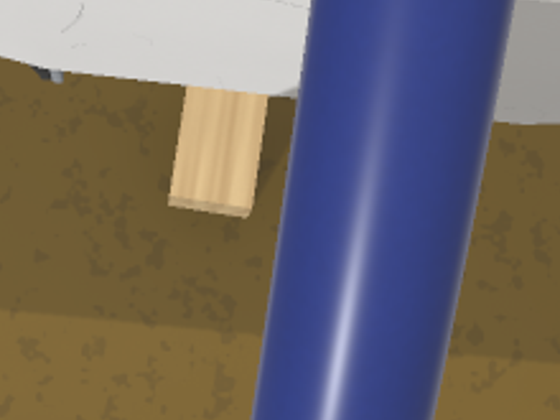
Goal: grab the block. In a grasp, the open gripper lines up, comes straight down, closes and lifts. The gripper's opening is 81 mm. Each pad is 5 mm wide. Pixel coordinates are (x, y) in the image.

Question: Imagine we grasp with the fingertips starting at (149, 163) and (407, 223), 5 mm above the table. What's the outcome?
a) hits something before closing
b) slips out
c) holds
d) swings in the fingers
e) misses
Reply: c
